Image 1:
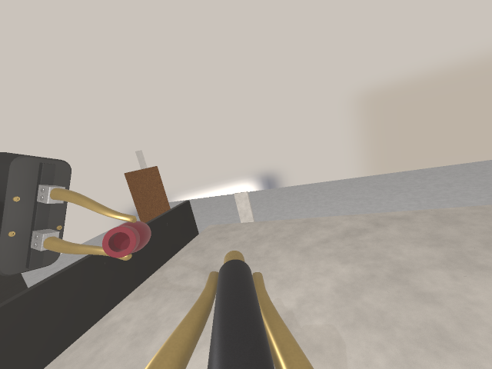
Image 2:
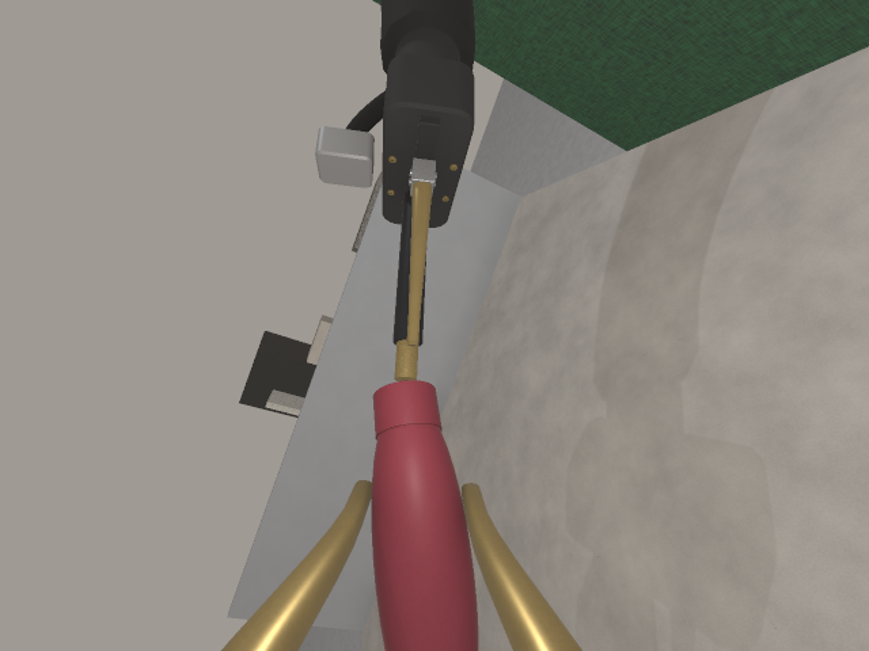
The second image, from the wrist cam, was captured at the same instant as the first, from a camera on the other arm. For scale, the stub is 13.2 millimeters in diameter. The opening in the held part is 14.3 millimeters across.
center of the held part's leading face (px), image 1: [119, 242]
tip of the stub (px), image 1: [234, 260]
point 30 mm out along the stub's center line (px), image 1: [233, 246]
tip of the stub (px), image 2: [405, 379]
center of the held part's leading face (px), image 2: [404, 393]
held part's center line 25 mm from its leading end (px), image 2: [412, 465]
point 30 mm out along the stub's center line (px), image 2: [402, 432]
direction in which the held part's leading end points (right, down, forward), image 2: [-0.14, -0.84, 0.53]
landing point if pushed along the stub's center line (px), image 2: [408, 326]
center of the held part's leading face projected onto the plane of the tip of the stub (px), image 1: [98, 253]

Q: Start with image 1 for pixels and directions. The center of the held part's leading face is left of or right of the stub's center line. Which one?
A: left

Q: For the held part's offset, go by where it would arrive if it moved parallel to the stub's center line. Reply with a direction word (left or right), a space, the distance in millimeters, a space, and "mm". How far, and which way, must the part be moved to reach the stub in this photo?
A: right 84 mm

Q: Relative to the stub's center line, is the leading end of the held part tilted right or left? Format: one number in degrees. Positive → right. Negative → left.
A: 11.5

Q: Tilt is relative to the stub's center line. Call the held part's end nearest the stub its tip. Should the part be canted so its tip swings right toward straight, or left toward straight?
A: Left

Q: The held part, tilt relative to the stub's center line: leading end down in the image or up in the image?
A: up

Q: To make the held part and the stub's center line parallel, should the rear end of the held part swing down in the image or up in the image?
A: up

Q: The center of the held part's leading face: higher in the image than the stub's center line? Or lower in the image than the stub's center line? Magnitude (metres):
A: 0.007 m higher
